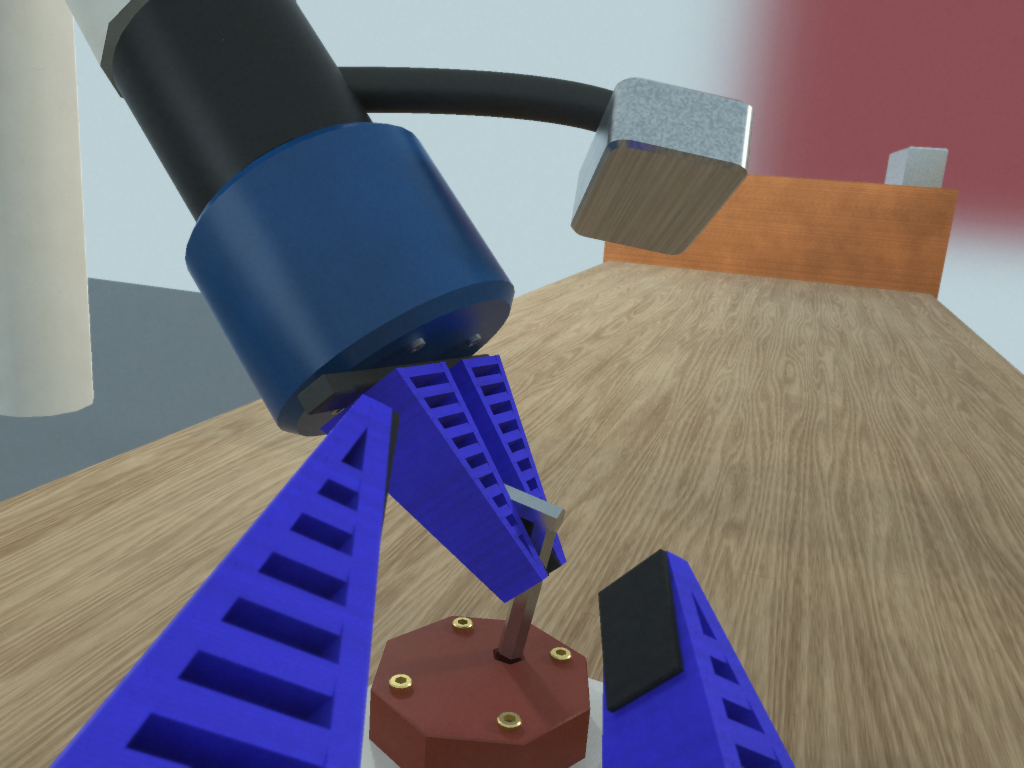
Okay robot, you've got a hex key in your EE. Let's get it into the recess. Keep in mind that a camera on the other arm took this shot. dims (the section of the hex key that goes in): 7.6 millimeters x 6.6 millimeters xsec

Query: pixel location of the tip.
(509, 652)
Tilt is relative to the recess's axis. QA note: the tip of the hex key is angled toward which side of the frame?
Left
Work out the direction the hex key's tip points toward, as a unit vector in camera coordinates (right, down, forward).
[-0.23, 0.92, 0.31]
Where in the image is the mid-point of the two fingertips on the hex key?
(536, 581)
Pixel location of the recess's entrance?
(508, 654)
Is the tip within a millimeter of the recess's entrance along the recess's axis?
yes
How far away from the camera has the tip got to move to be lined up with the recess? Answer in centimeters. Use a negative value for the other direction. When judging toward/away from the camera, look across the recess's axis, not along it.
0.00
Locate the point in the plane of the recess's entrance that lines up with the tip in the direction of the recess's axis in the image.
(509, 654)
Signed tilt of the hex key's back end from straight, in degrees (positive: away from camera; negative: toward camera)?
-4°
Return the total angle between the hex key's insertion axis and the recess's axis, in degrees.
10
